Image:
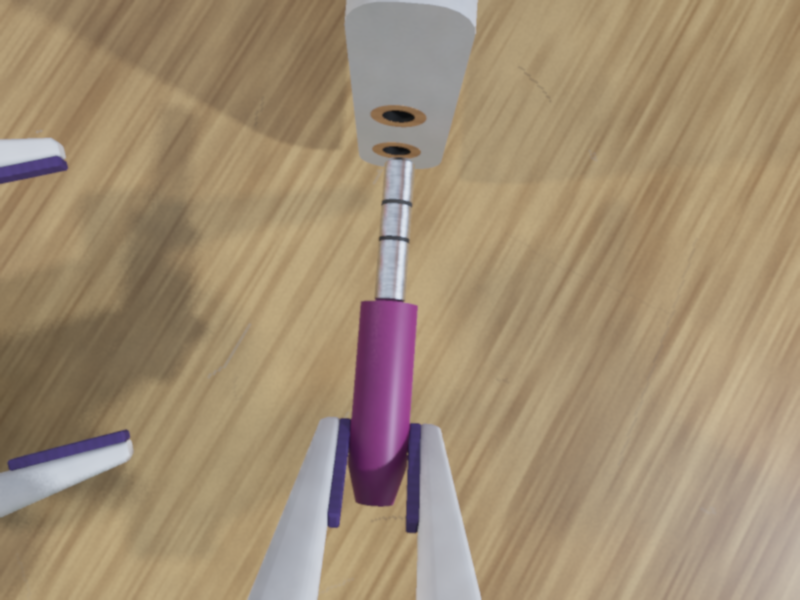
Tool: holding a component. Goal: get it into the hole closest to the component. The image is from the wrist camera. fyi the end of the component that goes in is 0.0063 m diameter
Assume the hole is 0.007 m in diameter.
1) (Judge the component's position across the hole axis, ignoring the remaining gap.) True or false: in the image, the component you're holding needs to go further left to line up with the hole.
True
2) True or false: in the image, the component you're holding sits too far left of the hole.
False
